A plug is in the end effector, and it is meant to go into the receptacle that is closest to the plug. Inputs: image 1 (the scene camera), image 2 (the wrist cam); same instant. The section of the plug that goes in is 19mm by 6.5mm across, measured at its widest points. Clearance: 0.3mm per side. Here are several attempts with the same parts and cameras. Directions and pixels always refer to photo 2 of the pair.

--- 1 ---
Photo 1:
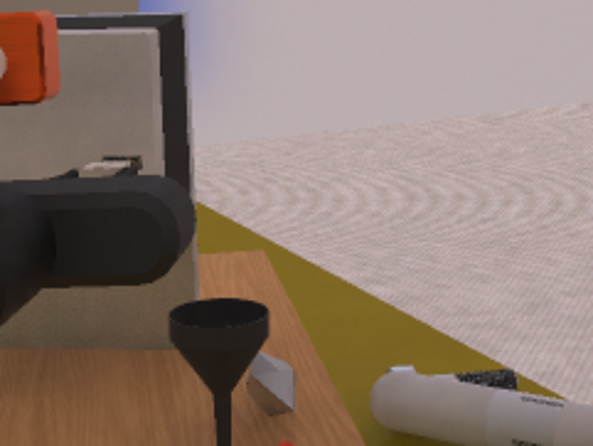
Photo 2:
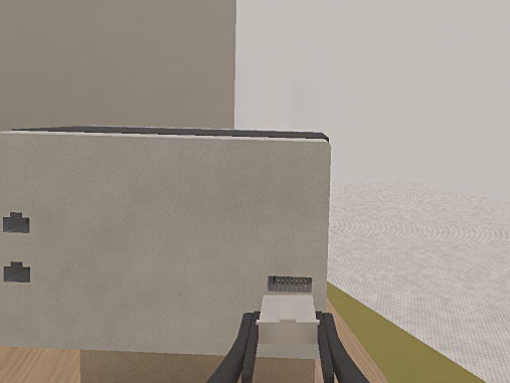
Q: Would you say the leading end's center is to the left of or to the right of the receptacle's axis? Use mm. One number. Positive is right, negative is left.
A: -0.2
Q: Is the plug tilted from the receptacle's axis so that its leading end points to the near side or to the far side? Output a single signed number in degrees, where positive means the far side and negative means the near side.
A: 3
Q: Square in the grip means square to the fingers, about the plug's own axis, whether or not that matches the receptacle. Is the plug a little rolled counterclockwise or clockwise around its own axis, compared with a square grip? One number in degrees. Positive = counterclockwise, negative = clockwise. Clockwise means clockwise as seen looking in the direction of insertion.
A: 0
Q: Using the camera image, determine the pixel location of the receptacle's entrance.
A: (289, 284)
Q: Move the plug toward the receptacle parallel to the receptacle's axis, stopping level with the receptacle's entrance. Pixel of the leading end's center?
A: (289, 280)
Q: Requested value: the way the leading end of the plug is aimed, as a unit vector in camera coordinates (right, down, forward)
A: [0.00, 0.00, 1.00]

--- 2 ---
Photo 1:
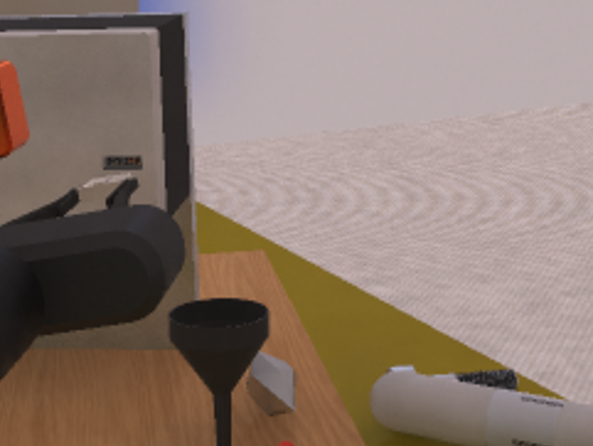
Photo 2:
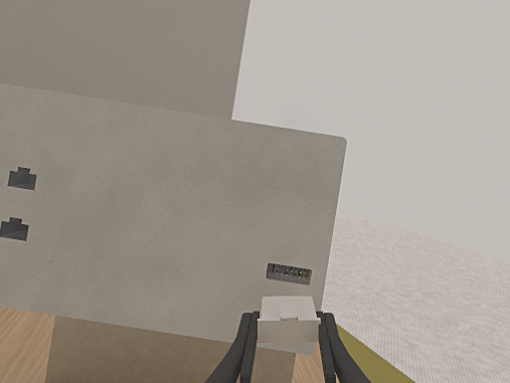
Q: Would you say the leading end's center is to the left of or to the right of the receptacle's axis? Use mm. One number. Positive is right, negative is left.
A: -0.7
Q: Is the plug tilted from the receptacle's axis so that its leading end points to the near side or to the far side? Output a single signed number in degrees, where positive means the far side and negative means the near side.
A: 2
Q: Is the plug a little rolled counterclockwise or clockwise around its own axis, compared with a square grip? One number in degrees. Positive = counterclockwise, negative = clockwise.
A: 0
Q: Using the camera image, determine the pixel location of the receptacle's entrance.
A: (288, 274)
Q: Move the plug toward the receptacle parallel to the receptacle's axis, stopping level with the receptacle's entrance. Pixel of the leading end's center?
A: (287, 285)
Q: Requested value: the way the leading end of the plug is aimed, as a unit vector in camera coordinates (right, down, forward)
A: [-0.02, 0.04, 1.00]

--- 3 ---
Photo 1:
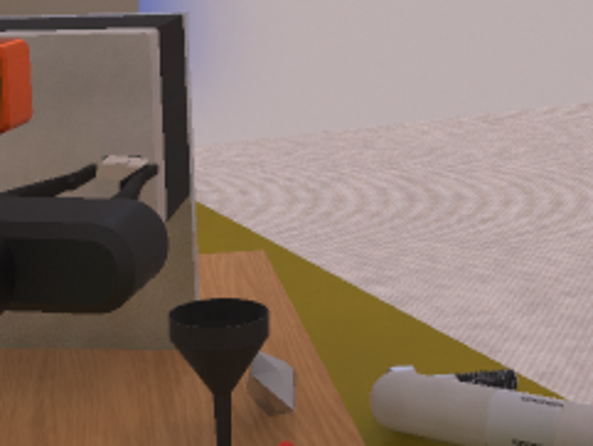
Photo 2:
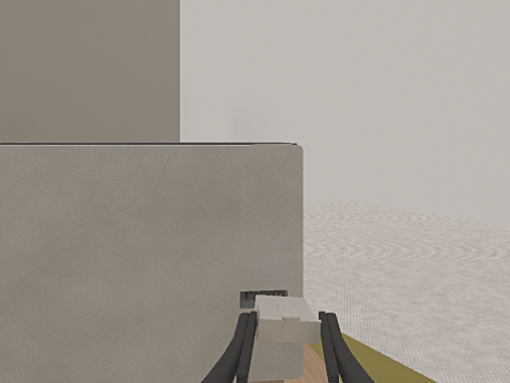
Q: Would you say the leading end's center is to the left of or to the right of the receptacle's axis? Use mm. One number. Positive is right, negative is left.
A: 5.7
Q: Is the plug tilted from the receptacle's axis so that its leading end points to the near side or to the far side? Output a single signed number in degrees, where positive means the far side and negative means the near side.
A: 2
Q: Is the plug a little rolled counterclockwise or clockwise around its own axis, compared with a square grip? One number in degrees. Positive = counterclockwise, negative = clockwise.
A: -6
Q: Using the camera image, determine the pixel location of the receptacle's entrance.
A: (263, 299)
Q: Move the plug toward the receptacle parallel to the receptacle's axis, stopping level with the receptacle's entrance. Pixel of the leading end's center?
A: (277, 294)
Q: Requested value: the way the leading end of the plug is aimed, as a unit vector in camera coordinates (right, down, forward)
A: [-0.15, 0.04, 0.99]

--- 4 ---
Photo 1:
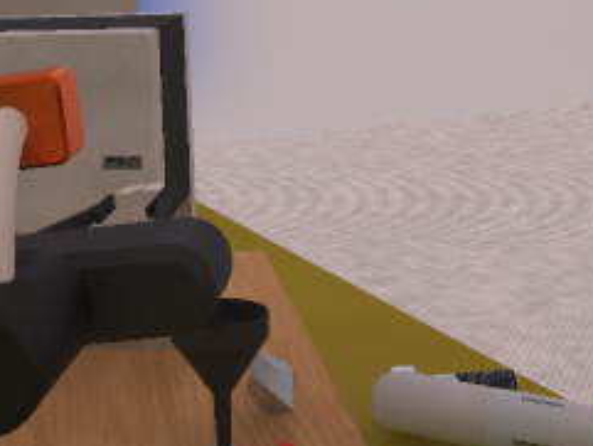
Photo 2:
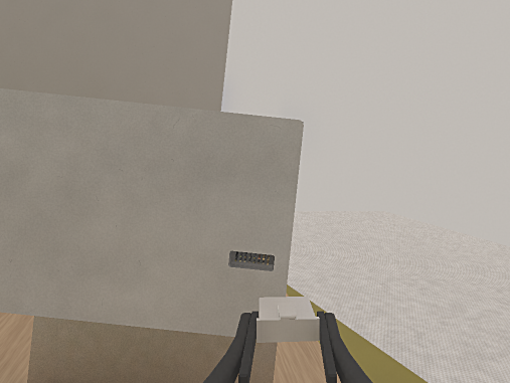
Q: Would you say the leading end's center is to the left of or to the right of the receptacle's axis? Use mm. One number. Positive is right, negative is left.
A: 15.5
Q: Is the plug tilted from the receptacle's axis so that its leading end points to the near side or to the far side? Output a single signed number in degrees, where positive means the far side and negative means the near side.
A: 4
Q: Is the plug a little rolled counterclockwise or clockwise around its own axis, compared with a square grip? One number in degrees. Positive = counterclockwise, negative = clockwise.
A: 0
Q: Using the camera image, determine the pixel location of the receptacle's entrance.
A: (251, 261)
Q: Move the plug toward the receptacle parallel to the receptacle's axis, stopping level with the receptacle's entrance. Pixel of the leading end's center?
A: (284, 286)
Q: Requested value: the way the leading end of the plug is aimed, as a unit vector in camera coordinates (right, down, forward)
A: [-0.07, 0.06, 1.00]
